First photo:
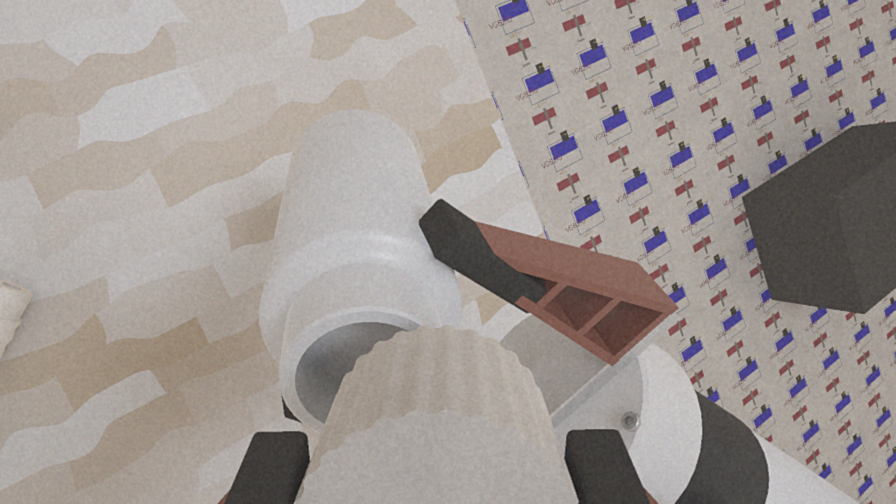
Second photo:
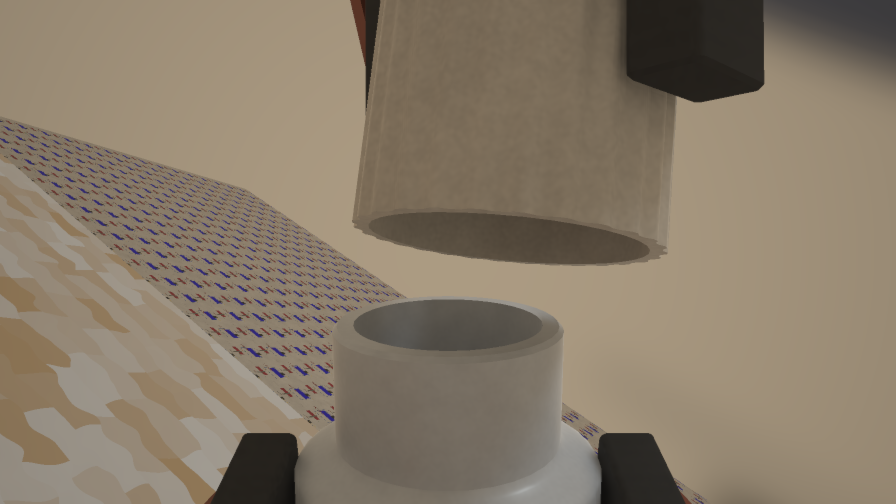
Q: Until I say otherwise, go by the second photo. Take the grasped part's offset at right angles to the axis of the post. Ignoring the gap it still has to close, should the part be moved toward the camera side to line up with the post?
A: No
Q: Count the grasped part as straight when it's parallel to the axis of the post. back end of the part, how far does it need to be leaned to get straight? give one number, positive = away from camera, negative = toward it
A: -17°
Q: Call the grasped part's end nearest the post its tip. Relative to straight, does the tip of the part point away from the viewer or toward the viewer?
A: toward
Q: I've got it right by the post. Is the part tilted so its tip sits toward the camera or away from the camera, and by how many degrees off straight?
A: Tip toward the camera, 17°
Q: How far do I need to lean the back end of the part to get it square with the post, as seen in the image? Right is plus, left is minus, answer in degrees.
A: -5°
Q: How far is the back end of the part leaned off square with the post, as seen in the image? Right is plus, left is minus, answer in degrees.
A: 5°
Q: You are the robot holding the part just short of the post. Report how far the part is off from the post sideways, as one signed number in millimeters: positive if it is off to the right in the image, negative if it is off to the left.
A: +7.4 mm
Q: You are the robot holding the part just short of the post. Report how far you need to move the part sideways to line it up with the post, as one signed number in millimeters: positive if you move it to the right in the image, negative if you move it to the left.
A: -7.4 mm
